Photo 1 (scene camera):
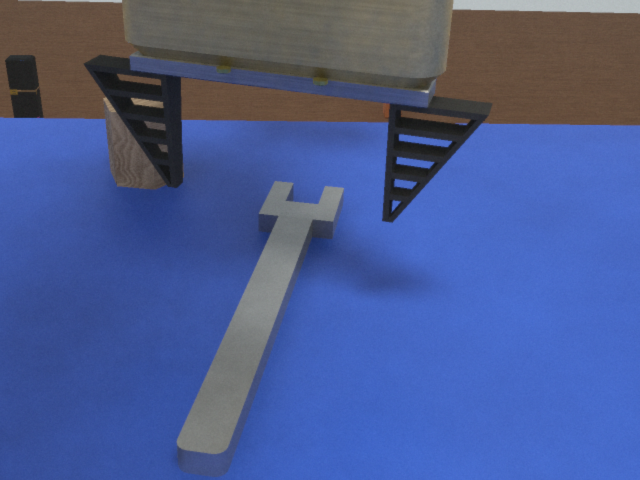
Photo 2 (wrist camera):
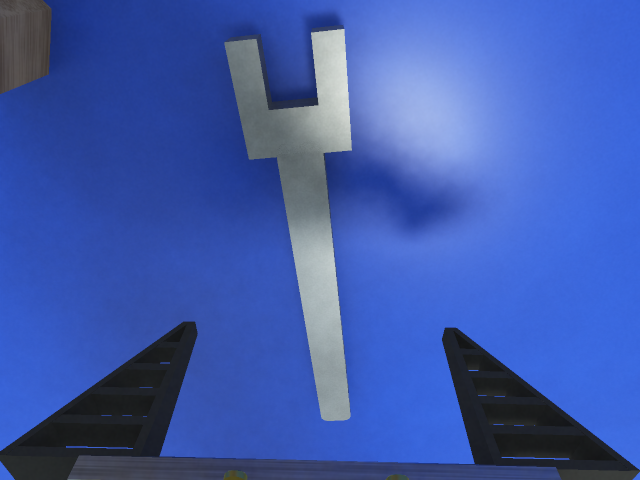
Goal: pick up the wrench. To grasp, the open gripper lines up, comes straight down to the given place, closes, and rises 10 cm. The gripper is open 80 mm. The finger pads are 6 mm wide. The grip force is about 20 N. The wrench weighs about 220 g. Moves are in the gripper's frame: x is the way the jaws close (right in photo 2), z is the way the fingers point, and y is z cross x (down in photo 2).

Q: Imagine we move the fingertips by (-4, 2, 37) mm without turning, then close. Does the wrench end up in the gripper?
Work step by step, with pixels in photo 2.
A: Open fingertips: (210, 262) and (410, 267)
Their height above the table: 4 mm
Way in: clear.
The fingers overlap it by 5 mm from their tips.
Width at the pads: 15 mm
Once gripped, the pads press on it about 5° from head-on.
Weight: about 220 g
Center of mass: (316, 264), 1 mm horizontally from the middle of where it's gripped
The pads can hold that.
Answer: Yes.
